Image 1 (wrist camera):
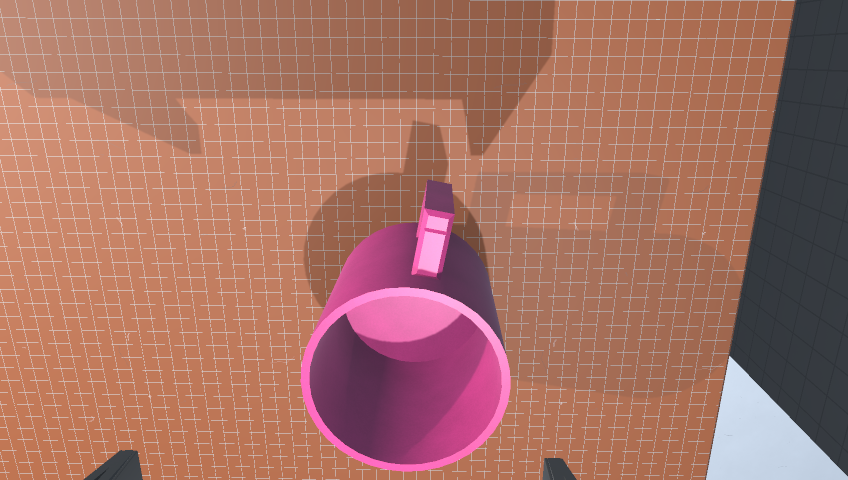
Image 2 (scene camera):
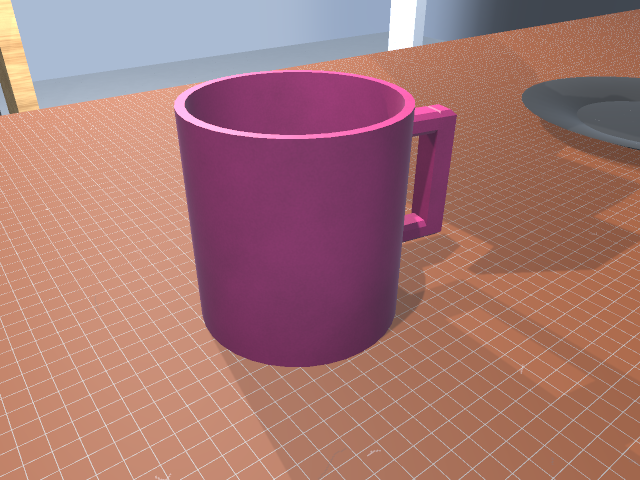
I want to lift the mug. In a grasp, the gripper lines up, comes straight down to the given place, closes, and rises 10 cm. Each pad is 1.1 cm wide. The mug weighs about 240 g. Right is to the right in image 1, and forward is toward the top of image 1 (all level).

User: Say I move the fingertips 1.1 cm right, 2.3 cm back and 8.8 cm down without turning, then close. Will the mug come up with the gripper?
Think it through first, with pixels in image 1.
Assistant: Open fingertips: (283, 366) and (527, 369)
Their height above the table: 8.6 cm
Way in: clear.
The fingers overlap it by 0.3 cm from their tips.
Width at the pads: 8.3 cm
Once gripped, the pads press on it about 5° from head-on.
Weight: about 240 g
Center of mass: (413, 316), 0.9 cm horizontally from the middle of where it's gripped
The pads can hold that.
Answer: Yes

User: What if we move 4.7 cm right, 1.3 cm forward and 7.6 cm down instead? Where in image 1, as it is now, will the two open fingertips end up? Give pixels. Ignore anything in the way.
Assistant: (367, 298) and (639, 301)

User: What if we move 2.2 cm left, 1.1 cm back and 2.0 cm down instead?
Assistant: (107, 448) and (450, 454)

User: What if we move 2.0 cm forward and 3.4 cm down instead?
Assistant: (187, 332) and (527, 337)

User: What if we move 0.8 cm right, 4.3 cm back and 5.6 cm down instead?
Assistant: (258, 459) and (530, 464)
